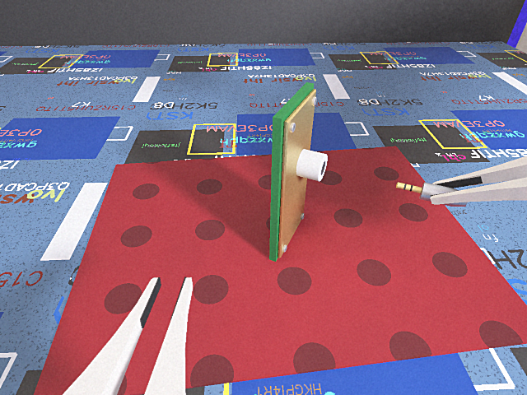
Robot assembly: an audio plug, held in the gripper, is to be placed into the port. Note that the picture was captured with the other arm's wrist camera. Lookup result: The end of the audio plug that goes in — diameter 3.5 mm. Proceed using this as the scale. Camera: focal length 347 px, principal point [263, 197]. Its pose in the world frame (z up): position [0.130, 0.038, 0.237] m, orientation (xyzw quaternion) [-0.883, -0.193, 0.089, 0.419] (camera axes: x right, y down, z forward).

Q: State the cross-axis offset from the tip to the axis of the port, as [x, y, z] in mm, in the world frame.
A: [0.0, 2.7, -2.7]

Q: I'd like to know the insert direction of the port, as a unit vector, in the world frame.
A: [-1.00, 0.00, 0.00]

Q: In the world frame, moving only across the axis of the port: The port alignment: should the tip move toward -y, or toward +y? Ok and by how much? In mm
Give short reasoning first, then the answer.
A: Move toward the bottom of the picture ≈ 0.7 mm, along [0.00, -0.56, -0.83]
Move further from the camera ≈ 3.7 mm, along [0.00, 0.83, -0.56]
y: 0.7 × -0.56 + 3.7 × 0.83 = 2.7 mm
Answer: +y, 2.7 mm

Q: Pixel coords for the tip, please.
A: [396, 184]

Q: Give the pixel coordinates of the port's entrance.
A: [323, 168]

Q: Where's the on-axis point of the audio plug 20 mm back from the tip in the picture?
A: [433, 193]

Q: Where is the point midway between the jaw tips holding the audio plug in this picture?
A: [432, 193]

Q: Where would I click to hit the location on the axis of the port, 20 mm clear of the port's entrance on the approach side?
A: [354, 175]

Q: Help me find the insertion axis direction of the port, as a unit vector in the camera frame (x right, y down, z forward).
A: [-0.91, -0.27, 0.32]

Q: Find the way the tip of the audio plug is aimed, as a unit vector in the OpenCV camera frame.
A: [-0.92, -0.25, 0.31]

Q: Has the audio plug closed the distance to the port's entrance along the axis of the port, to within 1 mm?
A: No

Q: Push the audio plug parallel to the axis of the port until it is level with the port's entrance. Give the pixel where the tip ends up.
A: [322, 166]

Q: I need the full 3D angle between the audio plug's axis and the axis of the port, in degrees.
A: 1°
